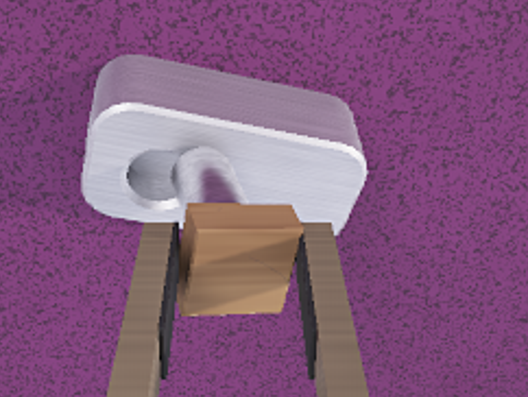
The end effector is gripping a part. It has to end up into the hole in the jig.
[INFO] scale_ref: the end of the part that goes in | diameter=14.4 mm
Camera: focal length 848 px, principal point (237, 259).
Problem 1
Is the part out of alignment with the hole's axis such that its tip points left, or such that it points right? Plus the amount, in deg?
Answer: Left, 10.9°
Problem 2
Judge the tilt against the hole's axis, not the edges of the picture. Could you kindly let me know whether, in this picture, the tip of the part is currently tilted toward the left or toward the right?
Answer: The tip is tilted toward the left.
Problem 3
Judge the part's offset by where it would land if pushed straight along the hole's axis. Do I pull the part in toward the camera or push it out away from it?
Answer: Push it out away from the camera, 3.8 mm.
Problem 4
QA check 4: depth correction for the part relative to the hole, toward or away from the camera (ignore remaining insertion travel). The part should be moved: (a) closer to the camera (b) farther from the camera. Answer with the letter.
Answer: b
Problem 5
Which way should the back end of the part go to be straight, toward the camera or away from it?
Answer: Away from the camera, by 4.6°.
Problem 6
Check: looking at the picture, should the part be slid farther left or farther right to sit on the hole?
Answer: Farther left
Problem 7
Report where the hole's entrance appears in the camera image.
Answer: (158, 180)
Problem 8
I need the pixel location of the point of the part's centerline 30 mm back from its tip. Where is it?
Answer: (230, 247)
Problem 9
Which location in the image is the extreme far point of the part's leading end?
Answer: (200, 191)
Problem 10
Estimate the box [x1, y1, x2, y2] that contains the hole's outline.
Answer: [126, 154, 190, 205]
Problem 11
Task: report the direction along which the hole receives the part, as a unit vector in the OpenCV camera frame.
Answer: [-0.06, -0.68, 0.73]
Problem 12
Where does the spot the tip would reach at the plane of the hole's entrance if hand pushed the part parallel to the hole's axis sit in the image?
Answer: (199, 167)
